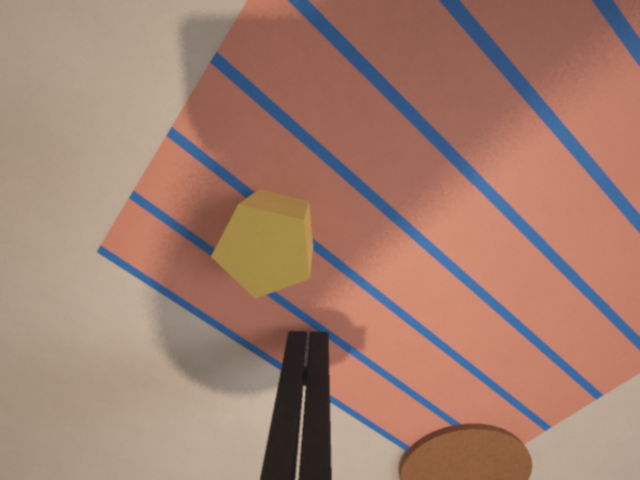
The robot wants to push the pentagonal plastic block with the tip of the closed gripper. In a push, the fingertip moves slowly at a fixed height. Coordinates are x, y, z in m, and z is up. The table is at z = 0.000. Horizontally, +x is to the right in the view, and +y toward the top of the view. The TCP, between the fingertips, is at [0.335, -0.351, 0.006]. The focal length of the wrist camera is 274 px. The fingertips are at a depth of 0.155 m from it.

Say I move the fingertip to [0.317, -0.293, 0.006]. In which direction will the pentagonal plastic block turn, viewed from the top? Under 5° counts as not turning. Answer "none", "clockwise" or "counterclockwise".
clockwise

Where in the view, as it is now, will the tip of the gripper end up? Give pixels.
[271, 245]

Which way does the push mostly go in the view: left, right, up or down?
up

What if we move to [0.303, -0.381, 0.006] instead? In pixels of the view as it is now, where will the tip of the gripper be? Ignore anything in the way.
[256, 380]

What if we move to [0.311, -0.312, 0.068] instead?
[217, 374]

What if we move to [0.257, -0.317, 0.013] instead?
[152, 293]

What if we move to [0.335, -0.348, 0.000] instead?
[308, 329]

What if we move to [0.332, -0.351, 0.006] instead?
[302, 339]
